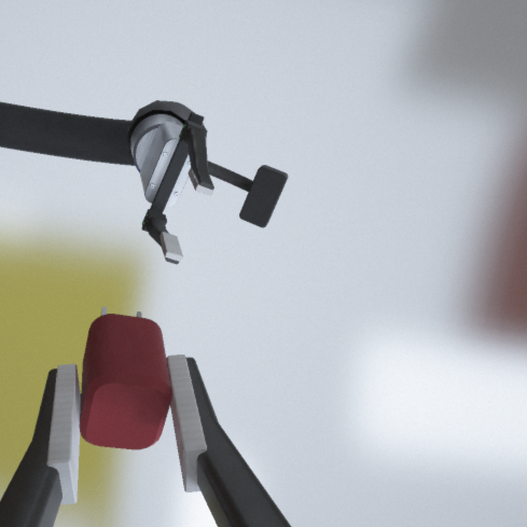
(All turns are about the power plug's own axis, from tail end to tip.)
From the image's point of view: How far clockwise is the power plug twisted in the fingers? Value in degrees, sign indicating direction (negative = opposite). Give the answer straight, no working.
15

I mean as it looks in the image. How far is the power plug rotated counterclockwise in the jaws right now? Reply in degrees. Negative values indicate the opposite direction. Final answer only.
-15

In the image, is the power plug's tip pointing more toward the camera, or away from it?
Away
